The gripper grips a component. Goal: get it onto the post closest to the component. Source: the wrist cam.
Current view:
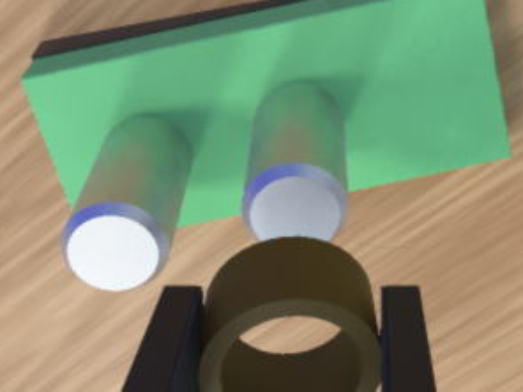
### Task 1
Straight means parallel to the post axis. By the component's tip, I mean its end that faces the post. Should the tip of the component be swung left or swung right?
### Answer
It should be swung right.
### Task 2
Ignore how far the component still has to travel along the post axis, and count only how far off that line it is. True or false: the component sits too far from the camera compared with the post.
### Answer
True
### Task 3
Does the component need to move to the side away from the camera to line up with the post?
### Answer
No
